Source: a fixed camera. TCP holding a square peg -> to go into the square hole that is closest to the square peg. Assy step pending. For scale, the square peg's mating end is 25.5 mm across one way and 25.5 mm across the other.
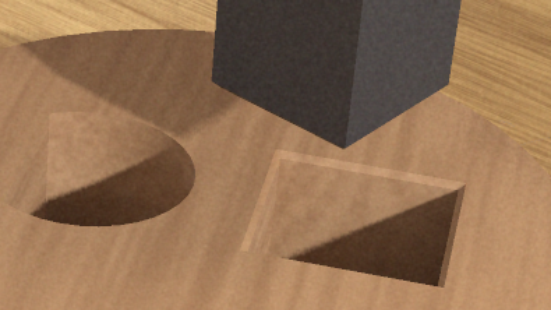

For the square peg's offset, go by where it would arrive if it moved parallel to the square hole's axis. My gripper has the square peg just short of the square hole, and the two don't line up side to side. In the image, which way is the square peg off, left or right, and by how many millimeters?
Left, 7 mm
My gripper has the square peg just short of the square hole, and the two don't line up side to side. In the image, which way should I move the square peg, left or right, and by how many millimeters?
Right, 7 mm
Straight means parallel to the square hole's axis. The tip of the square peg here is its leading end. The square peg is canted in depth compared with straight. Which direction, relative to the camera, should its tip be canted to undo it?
Toward the camera
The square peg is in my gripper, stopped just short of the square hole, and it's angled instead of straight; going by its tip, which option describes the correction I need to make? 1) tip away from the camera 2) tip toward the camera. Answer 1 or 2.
2
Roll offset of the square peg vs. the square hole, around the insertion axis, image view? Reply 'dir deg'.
cw 29
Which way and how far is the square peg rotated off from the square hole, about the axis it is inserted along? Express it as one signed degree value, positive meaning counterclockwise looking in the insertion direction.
-29°
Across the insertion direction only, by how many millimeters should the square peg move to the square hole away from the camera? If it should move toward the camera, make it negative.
-3 mm
